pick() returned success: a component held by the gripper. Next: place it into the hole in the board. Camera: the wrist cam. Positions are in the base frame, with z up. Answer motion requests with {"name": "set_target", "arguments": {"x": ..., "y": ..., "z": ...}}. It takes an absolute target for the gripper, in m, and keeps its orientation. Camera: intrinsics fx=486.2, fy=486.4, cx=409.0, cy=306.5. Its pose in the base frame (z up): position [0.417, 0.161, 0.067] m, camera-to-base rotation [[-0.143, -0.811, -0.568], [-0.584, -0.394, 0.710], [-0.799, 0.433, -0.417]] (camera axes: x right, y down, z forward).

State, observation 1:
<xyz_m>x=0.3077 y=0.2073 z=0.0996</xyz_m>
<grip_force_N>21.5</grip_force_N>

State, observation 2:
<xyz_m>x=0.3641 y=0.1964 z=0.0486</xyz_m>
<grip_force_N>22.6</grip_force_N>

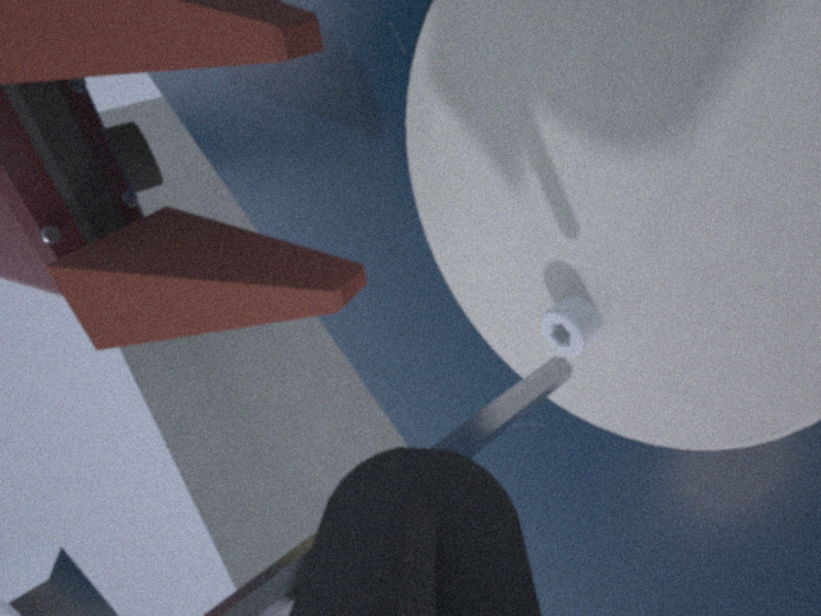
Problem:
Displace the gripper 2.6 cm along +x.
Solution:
{"name": "set_target", "arguments": {"x": 0.3901, "y": 0.1964, "z": 0.0486}}

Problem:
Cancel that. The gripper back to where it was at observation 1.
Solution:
{"name": "set_target", "arguments": {"x": 0.3077, "y": 0.2073, "z": 0.0996}}
